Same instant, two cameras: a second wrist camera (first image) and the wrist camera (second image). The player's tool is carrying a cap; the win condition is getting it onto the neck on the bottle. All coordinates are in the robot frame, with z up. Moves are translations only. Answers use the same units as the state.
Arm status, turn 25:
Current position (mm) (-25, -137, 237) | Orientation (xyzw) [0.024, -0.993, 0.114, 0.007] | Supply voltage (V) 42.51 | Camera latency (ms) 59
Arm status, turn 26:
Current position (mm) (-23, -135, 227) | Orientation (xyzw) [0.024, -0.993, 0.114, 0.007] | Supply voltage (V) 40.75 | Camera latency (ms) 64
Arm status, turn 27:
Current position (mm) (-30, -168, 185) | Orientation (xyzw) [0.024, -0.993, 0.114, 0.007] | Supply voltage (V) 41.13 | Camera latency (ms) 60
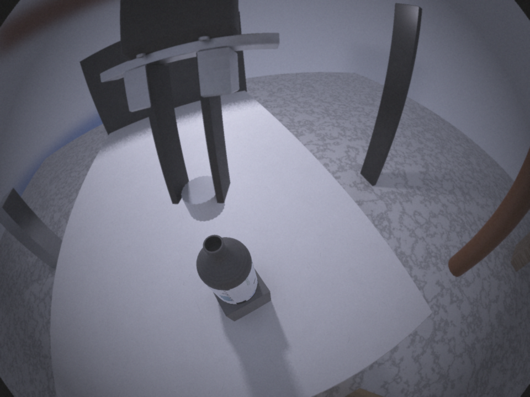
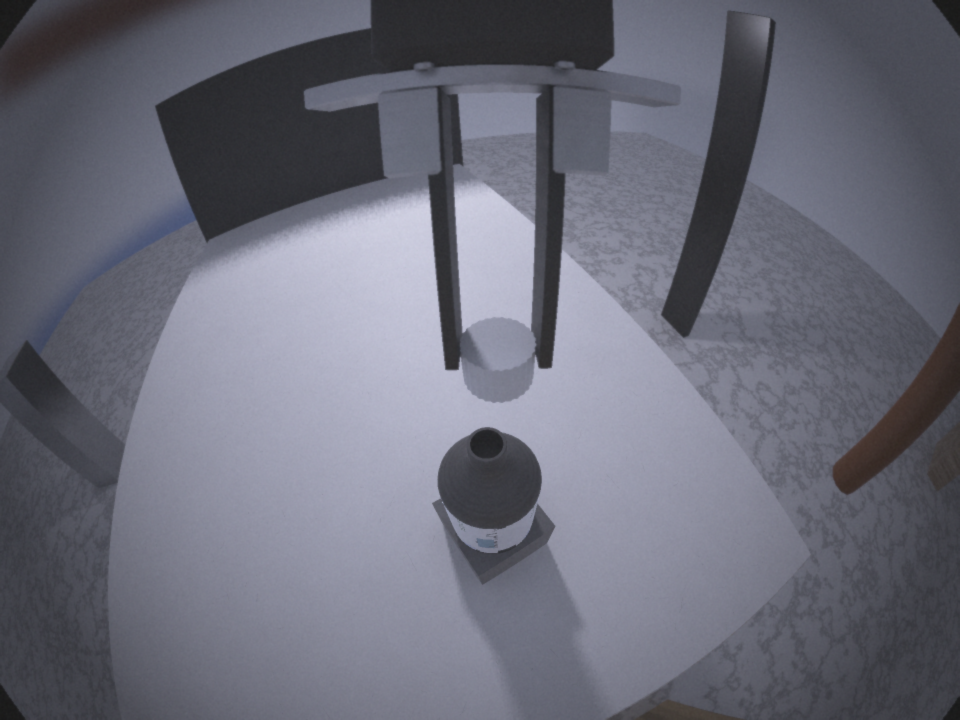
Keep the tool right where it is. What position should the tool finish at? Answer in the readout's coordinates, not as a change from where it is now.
(-30, -168, 185)

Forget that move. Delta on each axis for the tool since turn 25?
(-5, -31, -52)

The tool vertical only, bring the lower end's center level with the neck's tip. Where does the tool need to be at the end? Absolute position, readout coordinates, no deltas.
(-30, -168, 142)

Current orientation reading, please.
[0.024, -0.993, 0.114, 0.007]
